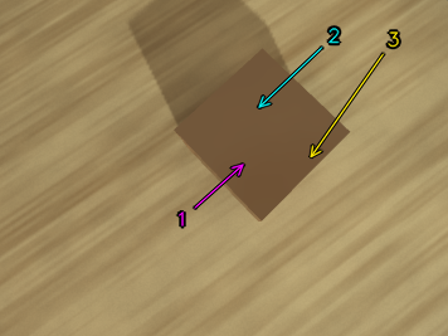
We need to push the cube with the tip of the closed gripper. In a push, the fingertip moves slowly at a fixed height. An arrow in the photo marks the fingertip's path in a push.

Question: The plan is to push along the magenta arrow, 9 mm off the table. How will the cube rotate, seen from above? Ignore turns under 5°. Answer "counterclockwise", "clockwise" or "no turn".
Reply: no turn
